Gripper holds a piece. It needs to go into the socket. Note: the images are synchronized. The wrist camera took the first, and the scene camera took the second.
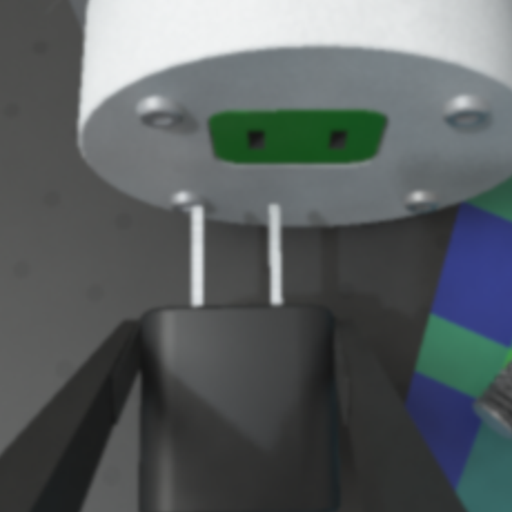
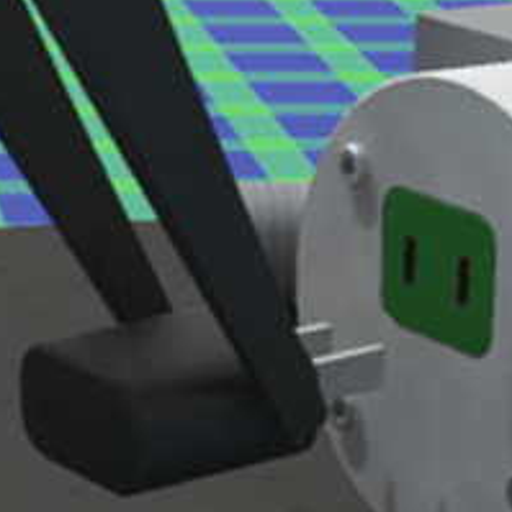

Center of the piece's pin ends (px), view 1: [236, 209]
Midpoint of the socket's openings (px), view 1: [297, 139]
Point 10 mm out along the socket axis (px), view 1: [297, 200]
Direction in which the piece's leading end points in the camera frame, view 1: [-0.02, -0.96, 0.27]
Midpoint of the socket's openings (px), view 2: [436, 271]
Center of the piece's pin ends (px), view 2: [356, 354]
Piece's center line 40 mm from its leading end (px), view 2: [130, 407]
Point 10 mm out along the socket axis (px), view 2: [381, 280]
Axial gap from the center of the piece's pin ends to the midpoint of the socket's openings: 6.3 mm
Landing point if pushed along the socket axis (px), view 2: [390, 348]
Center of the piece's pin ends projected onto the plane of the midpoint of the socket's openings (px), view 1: [237, 174]
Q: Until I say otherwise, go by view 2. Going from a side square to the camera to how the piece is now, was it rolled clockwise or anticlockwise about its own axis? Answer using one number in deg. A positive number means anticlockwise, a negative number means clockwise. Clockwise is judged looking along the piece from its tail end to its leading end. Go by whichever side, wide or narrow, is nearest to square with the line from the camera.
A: -23
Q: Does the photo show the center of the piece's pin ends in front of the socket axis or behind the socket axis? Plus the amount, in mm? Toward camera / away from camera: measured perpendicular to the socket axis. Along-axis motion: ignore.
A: Behind, 14.4 mm
